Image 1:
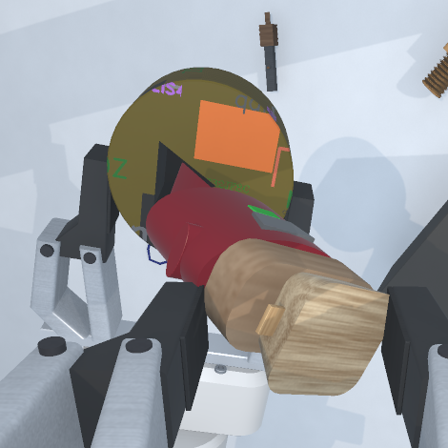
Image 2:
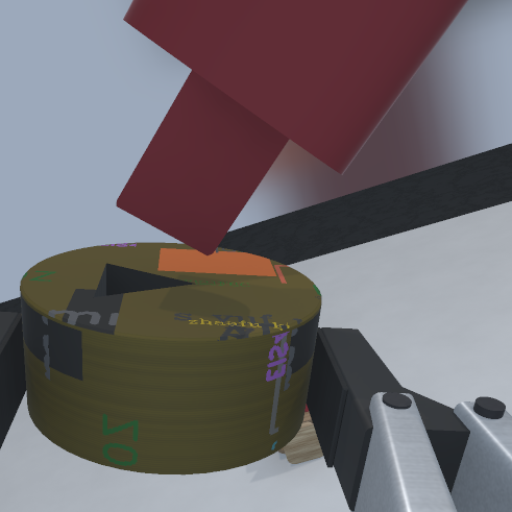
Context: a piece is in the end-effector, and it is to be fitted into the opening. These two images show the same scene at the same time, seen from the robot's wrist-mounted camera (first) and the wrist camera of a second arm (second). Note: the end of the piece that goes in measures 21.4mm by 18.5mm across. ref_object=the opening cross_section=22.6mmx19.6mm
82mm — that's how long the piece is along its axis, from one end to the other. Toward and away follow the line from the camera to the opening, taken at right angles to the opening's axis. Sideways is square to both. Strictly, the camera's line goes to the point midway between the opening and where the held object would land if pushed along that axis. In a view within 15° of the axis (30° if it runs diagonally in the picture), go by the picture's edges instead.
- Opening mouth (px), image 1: [176, 178]
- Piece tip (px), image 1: [186, 199]
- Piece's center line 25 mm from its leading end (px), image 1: [221, 233]
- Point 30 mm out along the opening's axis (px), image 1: [163, 211]
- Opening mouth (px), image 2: [132, 280]
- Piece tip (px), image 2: [158, 220]
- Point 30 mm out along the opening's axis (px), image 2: [135, 123]
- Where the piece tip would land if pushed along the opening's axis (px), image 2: [155, 284]
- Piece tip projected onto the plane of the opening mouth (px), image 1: [190, 186]
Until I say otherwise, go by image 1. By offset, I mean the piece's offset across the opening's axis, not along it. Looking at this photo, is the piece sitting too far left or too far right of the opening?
It's sitting too far right.
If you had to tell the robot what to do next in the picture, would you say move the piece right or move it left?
I'd say move it left.
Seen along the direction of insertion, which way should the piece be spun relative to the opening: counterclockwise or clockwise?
It should be spun counterclockwise.
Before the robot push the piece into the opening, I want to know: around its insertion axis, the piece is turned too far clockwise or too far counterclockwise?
Too far clockwise
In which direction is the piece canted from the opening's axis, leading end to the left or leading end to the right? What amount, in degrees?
Left, 29°
